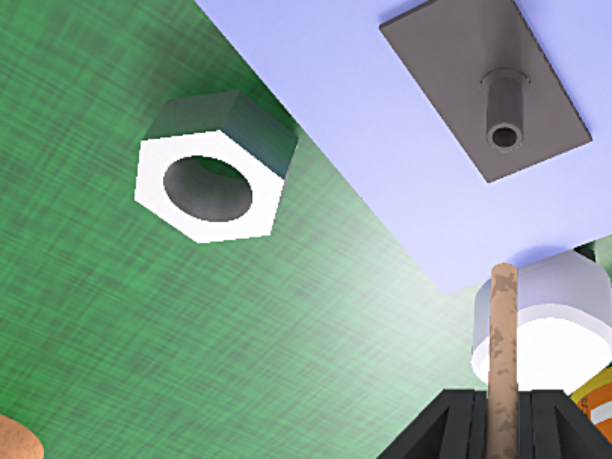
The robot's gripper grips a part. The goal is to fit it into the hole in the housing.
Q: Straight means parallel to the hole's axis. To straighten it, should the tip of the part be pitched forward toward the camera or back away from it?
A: The tip should be pitched back away from the camera.
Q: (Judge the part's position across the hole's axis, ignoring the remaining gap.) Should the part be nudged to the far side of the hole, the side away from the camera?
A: No
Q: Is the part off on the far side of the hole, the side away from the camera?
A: Yes
